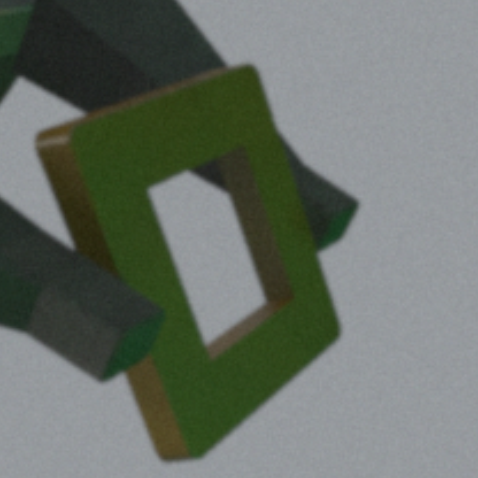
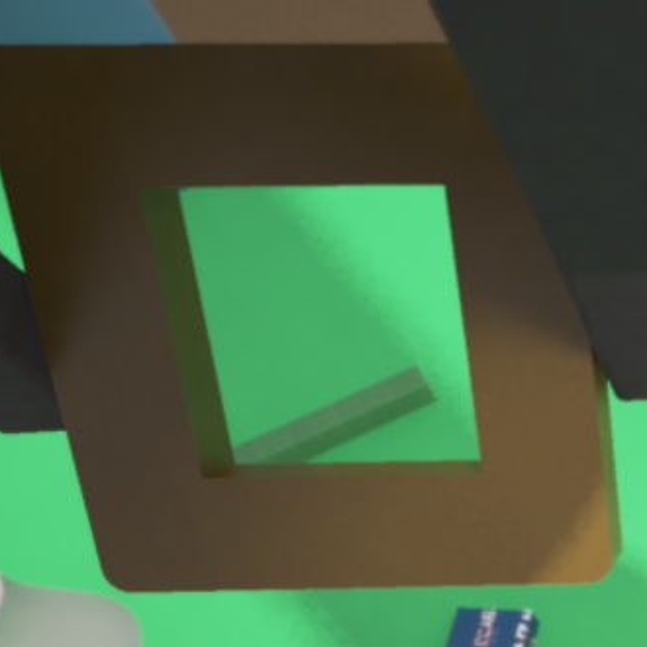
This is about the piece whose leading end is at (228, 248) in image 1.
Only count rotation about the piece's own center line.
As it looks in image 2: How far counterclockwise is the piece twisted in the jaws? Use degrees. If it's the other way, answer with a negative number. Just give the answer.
-2
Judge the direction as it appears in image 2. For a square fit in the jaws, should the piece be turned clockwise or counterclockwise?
Counterclockwise
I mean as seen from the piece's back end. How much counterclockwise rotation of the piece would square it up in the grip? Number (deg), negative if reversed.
2
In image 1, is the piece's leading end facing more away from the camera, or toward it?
Toward
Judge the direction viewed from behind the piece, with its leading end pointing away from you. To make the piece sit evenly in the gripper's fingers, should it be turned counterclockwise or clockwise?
Counterclockwise
